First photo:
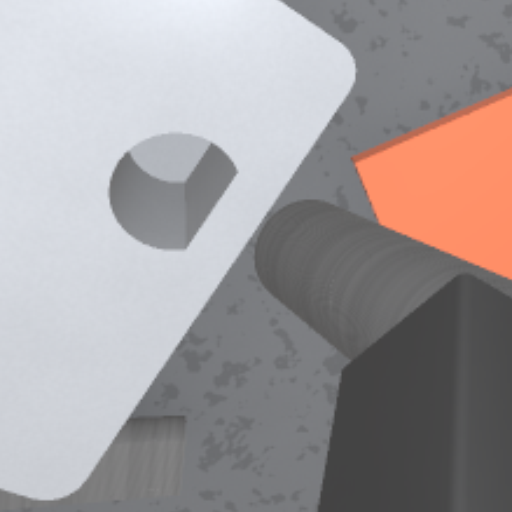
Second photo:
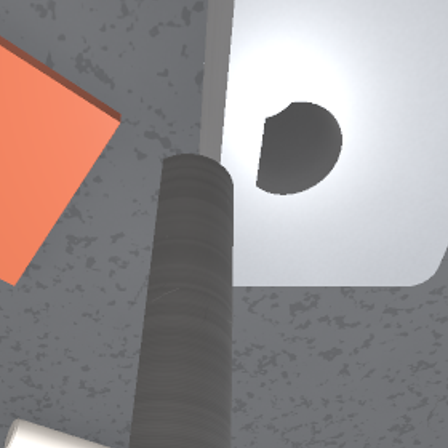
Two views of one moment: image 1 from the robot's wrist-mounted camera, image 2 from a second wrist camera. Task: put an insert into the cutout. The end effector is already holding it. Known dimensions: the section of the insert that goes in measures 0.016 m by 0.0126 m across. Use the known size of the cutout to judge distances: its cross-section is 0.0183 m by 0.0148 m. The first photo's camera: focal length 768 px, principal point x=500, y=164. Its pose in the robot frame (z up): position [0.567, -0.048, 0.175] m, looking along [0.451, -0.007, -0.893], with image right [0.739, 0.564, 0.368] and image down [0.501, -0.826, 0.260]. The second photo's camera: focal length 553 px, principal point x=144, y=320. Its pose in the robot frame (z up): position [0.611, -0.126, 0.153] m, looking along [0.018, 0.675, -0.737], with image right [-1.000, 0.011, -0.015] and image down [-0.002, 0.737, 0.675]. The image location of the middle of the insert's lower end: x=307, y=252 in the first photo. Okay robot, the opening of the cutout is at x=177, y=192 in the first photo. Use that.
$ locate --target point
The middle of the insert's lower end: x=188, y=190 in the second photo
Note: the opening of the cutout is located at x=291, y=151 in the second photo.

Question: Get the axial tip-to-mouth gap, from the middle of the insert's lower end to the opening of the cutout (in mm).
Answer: 8.2 mm
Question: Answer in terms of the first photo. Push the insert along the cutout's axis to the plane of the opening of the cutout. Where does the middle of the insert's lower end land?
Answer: x=300, y=233
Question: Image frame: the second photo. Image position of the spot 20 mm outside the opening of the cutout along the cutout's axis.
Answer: x=314, y=208
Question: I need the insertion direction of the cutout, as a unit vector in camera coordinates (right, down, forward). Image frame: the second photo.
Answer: [0.01, -0.68, 0.74]
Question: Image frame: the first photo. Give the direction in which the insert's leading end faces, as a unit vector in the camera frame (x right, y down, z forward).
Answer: [-0.55, -0.11, 0.83]
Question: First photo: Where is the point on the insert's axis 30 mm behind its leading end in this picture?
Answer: x=393, y=304
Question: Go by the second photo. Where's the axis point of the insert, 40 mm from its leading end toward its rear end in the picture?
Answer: x=173, y=390
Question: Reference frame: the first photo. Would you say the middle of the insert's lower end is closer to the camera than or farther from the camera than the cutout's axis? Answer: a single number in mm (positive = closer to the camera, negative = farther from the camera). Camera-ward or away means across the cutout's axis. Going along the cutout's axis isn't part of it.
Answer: -10.6
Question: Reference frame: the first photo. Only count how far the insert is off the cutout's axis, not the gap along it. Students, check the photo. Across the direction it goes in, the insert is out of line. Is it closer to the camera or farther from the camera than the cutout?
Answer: Farther
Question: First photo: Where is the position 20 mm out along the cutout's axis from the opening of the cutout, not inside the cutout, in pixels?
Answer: x=176, y=239
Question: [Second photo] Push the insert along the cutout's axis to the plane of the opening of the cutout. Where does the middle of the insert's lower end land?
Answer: x=186, y=168
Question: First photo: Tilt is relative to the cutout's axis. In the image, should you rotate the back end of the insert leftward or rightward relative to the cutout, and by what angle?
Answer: Leftward, 12°
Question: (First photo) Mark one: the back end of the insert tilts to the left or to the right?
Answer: right
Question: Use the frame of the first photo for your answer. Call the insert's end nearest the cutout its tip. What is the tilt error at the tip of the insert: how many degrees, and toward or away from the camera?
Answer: 6° away from the camera
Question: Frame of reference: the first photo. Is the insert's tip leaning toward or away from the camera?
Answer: It's leaning away from the camera.
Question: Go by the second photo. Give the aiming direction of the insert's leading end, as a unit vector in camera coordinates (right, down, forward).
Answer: [0.10, -0.82, 0.56]
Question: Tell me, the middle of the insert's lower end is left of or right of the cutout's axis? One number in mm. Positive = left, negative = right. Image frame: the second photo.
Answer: 19.3
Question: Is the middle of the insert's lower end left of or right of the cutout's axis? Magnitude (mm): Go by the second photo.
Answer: left, 19.3 mm
